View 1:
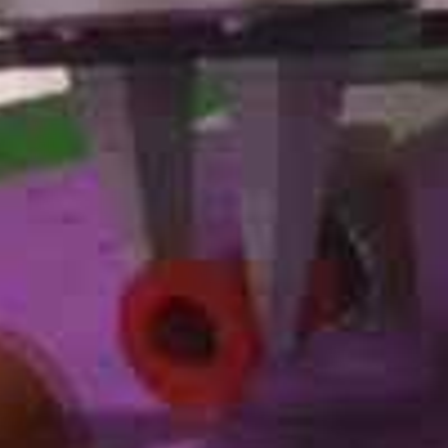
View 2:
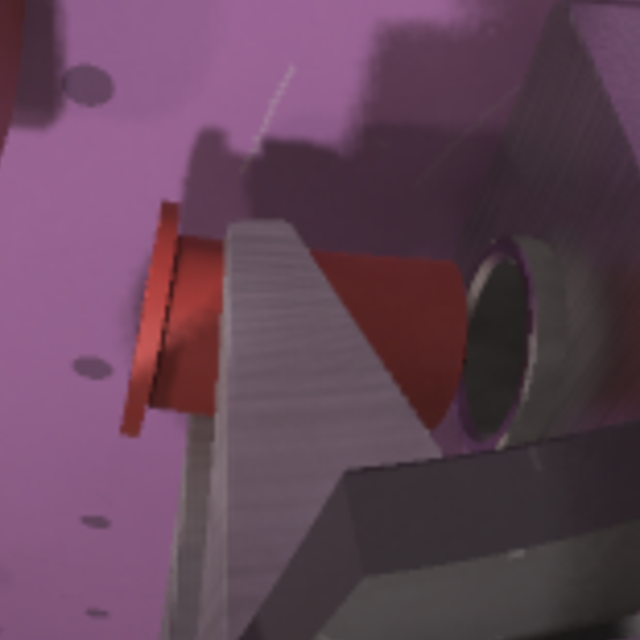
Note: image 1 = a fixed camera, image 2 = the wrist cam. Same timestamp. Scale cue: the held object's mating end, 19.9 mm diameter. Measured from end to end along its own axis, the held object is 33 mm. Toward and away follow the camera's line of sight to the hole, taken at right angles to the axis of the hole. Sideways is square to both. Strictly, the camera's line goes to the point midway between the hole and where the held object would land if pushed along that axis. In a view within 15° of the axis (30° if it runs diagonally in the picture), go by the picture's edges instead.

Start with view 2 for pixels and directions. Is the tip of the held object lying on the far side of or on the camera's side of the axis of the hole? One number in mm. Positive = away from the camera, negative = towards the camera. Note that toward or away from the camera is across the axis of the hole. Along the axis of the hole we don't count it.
0

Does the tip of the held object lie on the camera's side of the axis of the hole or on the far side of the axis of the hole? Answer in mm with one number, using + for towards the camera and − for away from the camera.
0

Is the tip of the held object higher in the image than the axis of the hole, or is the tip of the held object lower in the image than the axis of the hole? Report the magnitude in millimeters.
0 mm
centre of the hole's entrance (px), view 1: (308, 273)
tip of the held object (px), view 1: (289, 282)
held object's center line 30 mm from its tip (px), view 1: (191, 331)
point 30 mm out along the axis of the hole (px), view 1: (212, 321)
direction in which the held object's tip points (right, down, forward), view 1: [0.54, -0.31, 0.78]
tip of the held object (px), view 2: (436, 346)
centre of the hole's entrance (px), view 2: (488, 347)
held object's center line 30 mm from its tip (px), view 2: (165, 321)
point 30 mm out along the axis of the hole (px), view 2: (222, 328)
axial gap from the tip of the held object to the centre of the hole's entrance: 6 mm
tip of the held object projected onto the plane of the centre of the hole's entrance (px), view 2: (488, 347)
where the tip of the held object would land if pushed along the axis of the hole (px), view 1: (308, 273)
